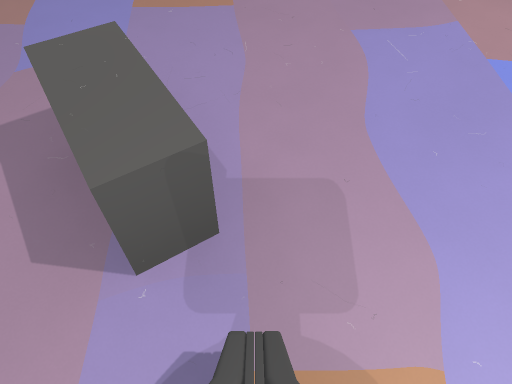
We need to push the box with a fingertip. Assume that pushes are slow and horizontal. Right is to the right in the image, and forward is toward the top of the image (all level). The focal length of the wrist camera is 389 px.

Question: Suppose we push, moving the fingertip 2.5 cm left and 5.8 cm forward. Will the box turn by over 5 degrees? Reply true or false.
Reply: true
